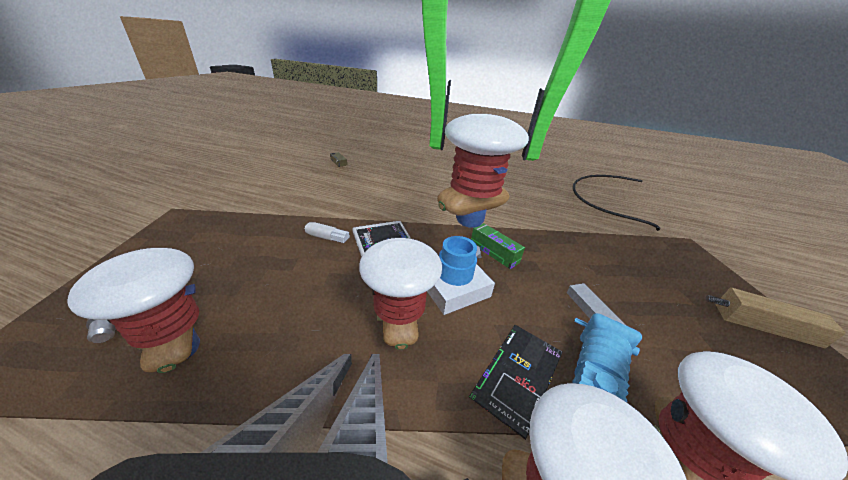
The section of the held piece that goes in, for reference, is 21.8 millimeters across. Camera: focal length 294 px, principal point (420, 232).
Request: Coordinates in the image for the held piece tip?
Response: (469, 220)

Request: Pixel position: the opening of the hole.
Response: (460, 245)

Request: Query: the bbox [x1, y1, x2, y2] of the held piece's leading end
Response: [457, 214, 481, 227]

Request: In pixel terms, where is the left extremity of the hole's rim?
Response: (446, 243)

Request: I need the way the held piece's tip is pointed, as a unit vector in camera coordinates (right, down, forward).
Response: [-0.07, 0.82, 0.56]

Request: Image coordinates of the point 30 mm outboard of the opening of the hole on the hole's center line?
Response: (465, 214)

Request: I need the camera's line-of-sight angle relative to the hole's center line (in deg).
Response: 54

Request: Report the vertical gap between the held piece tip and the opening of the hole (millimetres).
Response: 26.9

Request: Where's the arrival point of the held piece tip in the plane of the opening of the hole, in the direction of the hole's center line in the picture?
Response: (464, 248)

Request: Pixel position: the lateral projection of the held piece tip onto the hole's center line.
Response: (464, 218)

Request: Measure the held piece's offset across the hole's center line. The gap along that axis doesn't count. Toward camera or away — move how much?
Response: 2.7 mm away from the camera.

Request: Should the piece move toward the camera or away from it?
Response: away
